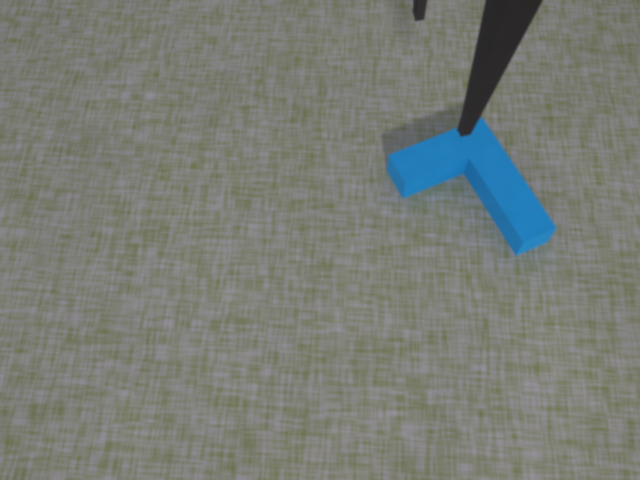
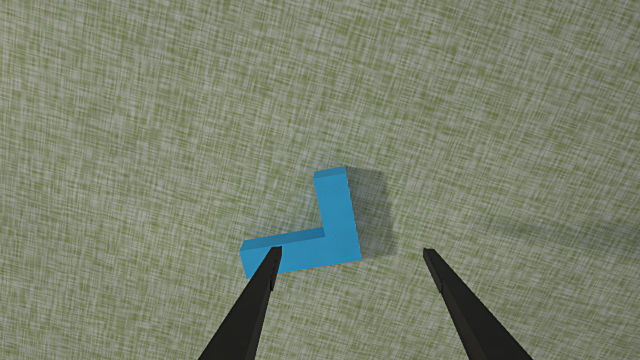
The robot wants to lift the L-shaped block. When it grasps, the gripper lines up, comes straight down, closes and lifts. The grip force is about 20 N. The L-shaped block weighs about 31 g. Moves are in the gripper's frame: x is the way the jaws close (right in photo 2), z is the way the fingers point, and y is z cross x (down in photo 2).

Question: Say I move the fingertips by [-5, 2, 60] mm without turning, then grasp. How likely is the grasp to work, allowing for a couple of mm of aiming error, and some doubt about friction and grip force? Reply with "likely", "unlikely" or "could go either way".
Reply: could go either way

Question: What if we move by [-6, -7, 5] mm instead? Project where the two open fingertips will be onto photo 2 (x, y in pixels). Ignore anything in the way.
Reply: [270, 232] and [408, 234]

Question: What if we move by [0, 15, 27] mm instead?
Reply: [288, 252] and [409, 254]
